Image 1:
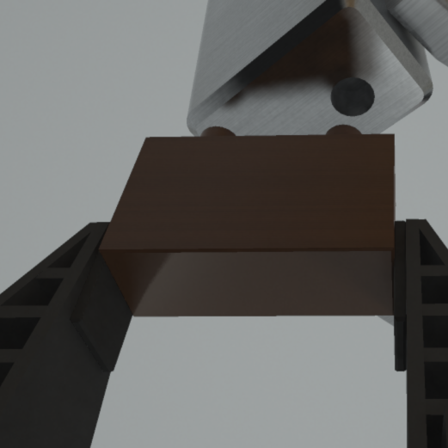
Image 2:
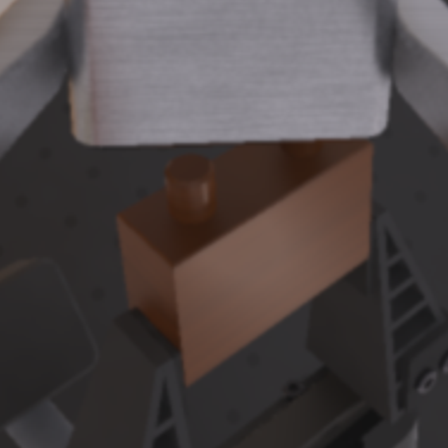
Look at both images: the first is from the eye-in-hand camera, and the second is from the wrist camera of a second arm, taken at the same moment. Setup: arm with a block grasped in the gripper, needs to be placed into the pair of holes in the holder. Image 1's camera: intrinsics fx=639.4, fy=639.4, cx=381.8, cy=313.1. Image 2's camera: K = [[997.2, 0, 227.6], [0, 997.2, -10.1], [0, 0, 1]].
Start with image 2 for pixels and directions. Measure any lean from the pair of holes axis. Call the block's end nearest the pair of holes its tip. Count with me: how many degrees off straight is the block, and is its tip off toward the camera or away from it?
5 degrees, toward the camera.
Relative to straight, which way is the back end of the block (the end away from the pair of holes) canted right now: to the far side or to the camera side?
Far side
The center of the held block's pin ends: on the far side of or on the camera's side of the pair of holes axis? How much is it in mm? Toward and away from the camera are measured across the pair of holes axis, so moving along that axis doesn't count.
Far side, 7 mm
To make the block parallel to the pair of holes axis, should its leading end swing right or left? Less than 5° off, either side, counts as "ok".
ok
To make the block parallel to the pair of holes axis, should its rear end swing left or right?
Left
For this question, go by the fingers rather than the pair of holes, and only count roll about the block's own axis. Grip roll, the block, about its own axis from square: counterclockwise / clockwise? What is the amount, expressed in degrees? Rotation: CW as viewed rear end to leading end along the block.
0°
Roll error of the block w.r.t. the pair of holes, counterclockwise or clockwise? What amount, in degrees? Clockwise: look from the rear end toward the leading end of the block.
Clockwise, 35°
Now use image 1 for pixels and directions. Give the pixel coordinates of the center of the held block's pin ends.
(282, 140)
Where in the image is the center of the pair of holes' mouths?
(307, 130)
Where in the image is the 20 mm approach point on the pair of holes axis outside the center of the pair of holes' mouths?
(308, 192)
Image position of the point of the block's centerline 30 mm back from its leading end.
(261, 247)
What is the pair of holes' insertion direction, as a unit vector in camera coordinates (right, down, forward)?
[-0.08, -0.79, 0.61]
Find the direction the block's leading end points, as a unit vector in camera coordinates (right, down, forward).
[0.02, -0.77, 0.63]
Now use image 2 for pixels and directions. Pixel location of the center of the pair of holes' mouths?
(245, 108)
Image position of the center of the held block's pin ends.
(247, 134)
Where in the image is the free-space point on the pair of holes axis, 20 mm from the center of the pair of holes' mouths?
(243, 208)
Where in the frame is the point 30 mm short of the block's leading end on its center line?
(253, 260)
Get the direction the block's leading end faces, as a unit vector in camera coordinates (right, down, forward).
[-0.05, -0.86, -0.52]
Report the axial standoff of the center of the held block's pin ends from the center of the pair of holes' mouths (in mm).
10 mm
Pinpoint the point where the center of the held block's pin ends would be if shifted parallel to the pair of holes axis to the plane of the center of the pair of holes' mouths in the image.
(248, 86)
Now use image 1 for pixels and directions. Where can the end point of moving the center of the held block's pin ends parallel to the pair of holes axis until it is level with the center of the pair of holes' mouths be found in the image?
(283, 112)
